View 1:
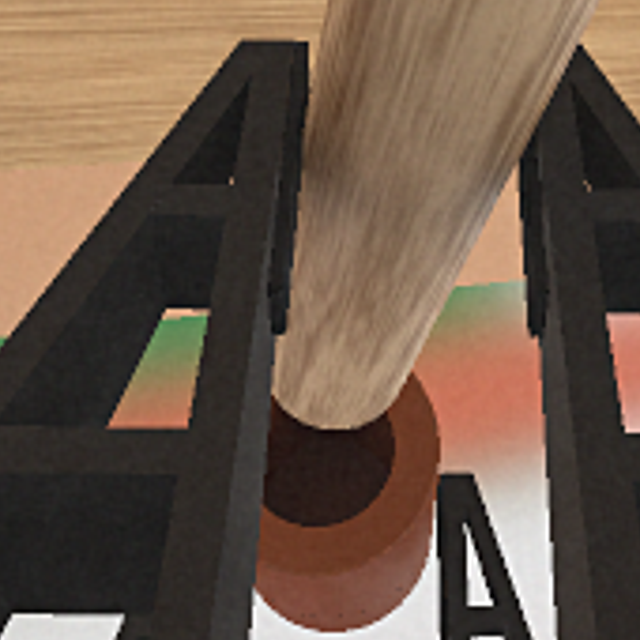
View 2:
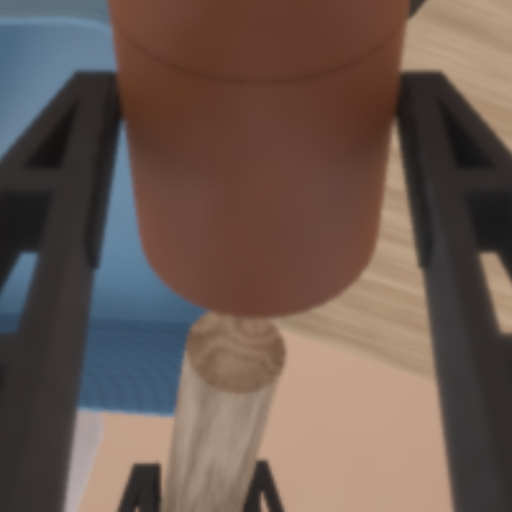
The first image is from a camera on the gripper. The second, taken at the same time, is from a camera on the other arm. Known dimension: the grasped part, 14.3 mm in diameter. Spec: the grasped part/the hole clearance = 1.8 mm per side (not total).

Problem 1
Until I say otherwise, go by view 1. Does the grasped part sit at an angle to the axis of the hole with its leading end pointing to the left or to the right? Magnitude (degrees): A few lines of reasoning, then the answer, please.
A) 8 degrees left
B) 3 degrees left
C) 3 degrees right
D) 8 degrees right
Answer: Leading end at (335, 356)
50 mm back along its center line: (410, 137)
If it were straight, that would be at (304, 134)
The difference has a component of 105.4 px to the right
At about 14.92 px/mm, that's 105.4 / 14.92 = 7.1 mm
Its tail end leans asin(7.1 / 50) = 8° that way, so its leading end points to the left
Final answer: A
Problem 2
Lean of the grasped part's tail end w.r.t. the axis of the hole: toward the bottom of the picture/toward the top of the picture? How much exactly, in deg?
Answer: 0 degrees
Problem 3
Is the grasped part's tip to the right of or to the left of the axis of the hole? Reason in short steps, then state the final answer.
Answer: Leading end at (335, 356), hole at (318, 447)
Gap along the axis ≈ 29.5 mm
Pushed straight in, it lands at (345, 432)
Its miss has a component of 26.9 px to the right
Scale that way ≈ 8.6 px/mm
Offset = 26.9 / 8.6 = 3.1 mm
Final answer: right
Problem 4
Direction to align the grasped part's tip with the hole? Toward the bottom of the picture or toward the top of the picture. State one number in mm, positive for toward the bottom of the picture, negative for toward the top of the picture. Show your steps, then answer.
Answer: Leading end at (335, 356), hole at (318, 447)
Gap along the axis ≈ 29.5 mm
Pushed straight in, it lands at (345, 432)
Its miss has a component of 15.5 px toward the top of the picture
Scale that way ≈ 8.68 px/mm
Offset = 15.5 / 8.68 = 1.8 mm
Final answer: 1.8
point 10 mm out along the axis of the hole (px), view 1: (313, 425)
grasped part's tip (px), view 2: (236, 348)
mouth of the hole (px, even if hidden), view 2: (258, 220)
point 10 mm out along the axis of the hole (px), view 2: (258, 272)
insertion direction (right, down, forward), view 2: [0.00, -0.73, -0.68]
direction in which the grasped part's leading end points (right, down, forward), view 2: [0.14, -0.73, -0.67]
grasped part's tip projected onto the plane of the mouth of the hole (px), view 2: (232, 209)
